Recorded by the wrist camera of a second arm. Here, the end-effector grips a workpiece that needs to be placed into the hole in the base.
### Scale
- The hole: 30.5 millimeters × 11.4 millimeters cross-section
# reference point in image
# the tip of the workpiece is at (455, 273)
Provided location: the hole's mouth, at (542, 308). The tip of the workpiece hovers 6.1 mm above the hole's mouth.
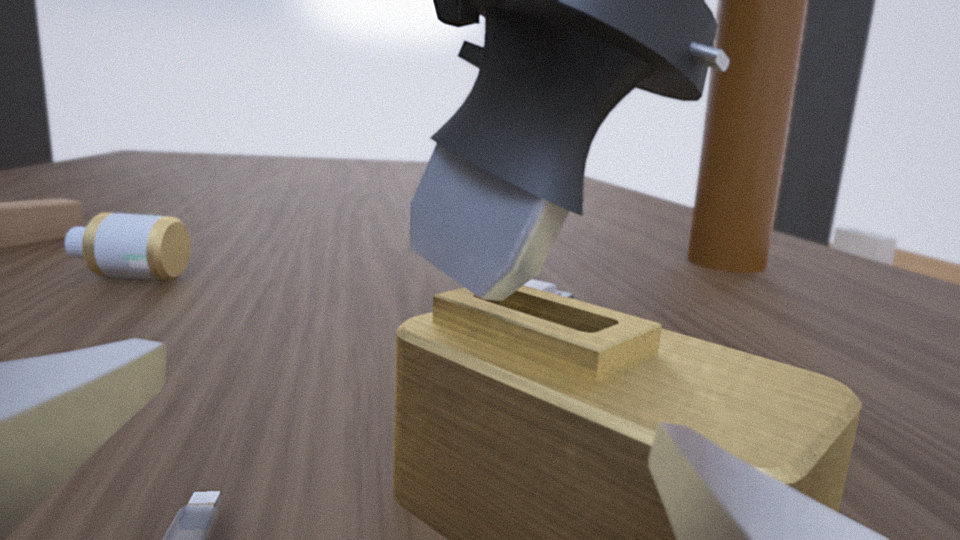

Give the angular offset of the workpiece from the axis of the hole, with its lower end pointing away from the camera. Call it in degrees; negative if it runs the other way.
-1
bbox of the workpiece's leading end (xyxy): [407, 247, 505, 301]
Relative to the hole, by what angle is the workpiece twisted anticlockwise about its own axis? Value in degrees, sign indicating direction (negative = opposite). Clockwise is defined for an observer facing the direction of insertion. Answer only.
+3
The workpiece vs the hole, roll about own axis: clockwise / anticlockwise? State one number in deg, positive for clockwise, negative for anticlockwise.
-3
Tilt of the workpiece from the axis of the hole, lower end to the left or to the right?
left
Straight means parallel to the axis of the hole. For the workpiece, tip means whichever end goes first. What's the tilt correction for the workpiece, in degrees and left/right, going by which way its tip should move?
22° right
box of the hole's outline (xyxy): [468, 286, 623, 334]
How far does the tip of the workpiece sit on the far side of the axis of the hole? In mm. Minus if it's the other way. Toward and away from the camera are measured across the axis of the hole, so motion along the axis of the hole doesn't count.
+0.1
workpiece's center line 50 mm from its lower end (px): (566, 32)
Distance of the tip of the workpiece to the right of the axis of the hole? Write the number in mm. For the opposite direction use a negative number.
-17.9
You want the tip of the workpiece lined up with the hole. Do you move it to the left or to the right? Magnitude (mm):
right, 17.9 mm
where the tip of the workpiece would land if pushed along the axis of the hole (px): (454, 302)
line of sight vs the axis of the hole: 73 degrees
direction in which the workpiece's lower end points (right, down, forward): [-0.42, 0.88, 0.21]
